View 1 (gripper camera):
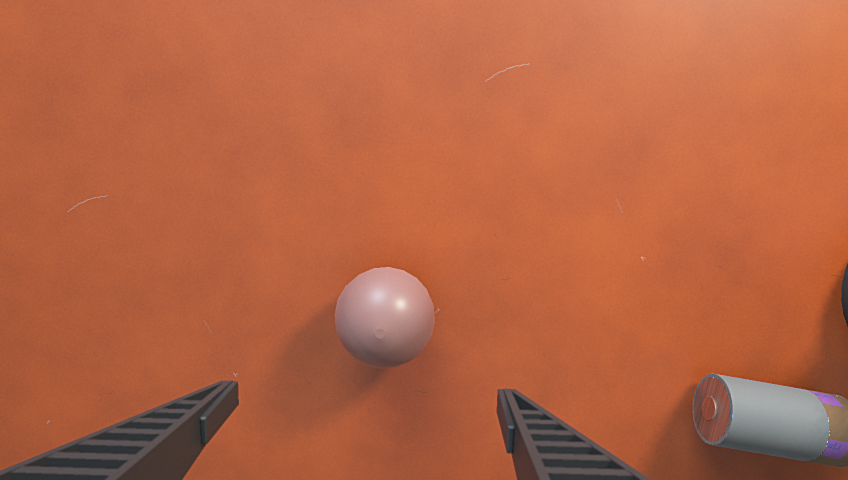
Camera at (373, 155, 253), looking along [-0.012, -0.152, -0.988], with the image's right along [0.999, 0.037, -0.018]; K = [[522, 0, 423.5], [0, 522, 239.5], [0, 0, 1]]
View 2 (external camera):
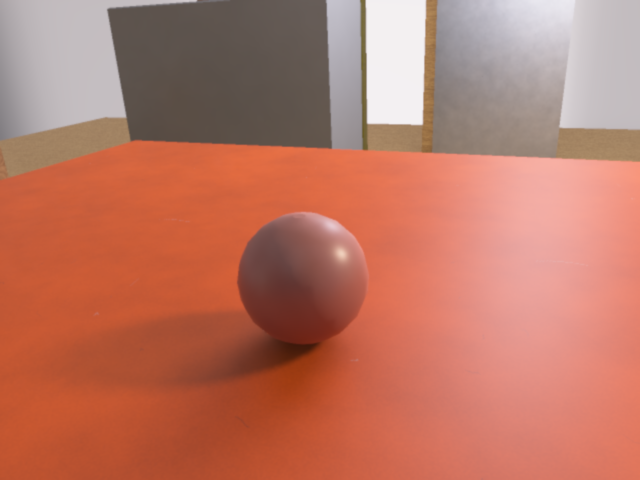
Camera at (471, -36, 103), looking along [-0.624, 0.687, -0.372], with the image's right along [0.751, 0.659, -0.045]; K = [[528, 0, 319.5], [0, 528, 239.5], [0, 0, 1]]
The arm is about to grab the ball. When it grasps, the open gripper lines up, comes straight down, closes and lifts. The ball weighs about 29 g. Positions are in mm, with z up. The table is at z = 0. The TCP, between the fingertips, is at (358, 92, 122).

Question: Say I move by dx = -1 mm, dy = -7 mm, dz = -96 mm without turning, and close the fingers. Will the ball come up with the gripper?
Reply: Yes.

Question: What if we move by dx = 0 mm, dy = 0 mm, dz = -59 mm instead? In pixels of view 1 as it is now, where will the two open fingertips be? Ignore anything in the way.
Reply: (296, 324) and (478, 329)

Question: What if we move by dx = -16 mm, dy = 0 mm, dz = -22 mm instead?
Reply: (213, 358) and (436, 365)

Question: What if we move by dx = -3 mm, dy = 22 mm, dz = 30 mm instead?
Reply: (166, 354) and (505, 364)

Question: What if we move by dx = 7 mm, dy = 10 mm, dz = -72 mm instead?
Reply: (322, 290) and (494, 294)

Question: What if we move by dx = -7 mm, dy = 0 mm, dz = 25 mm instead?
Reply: (166, 440) and (477, 449)

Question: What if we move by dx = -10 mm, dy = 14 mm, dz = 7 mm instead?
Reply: (190, 350) and (464, 358)
